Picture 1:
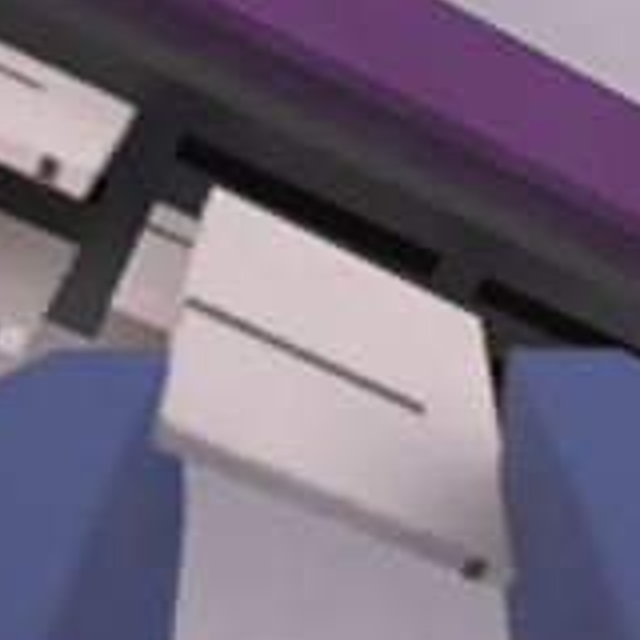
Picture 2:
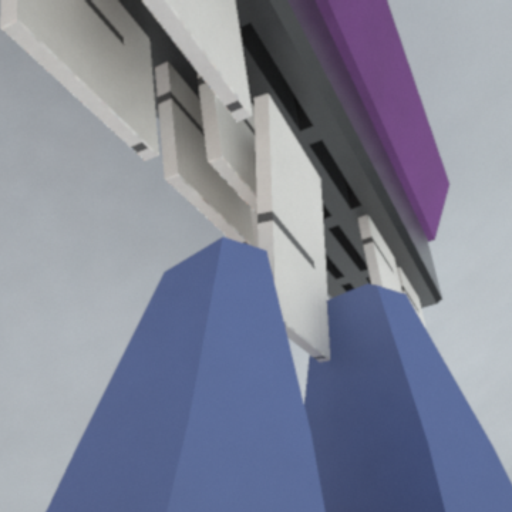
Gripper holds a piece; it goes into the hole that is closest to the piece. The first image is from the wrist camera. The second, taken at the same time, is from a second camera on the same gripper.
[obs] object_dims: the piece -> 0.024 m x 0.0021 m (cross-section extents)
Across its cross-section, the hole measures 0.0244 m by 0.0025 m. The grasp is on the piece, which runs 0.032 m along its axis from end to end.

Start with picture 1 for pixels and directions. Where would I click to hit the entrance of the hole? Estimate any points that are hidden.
(311, 208)

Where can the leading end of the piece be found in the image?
(346, 264)

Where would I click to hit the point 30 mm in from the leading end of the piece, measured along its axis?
(341, 491)

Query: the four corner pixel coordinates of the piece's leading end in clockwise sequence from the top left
(215, 185), (479, 317), (466, 336), (204, 207)

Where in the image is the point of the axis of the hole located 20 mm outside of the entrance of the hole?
(306, 289)

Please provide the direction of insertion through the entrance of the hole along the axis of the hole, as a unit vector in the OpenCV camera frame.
[-0.05, -0.46, 0.89]

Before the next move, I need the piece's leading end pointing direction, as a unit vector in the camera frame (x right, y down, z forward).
[-0.03, -0.57, 0.82]

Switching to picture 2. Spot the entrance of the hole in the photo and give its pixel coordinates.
(278, 83)

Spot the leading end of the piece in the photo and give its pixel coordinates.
(290, 141)

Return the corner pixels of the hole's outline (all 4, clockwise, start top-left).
(234, 30), (250, 22), (313, 126), (300, 131)

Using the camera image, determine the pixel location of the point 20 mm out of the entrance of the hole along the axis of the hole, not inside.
(297, 192)

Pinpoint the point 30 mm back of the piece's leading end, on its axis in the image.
(299, 328)

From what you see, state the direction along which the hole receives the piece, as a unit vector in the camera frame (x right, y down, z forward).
[-0.13, -0.92, 0.37]

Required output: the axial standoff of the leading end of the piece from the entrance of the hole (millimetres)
8 mm

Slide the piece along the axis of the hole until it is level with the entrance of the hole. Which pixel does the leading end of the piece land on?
(283, 98)

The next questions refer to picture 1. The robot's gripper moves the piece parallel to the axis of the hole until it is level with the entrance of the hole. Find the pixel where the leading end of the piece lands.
(345, 232)

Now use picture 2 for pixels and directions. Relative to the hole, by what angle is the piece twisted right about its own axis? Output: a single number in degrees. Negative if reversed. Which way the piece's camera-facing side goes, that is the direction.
3

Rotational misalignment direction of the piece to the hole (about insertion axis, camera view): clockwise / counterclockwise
clockwise

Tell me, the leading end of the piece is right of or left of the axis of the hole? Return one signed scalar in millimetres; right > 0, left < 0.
0

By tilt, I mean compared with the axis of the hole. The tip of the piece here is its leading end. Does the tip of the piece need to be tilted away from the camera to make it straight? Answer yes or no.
yes

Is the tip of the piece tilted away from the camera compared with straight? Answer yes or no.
no

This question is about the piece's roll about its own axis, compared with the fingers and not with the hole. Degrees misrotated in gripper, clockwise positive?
+28°

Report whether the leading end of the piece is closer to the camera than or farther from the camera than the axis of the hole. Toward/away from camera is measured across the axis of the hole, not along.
farther
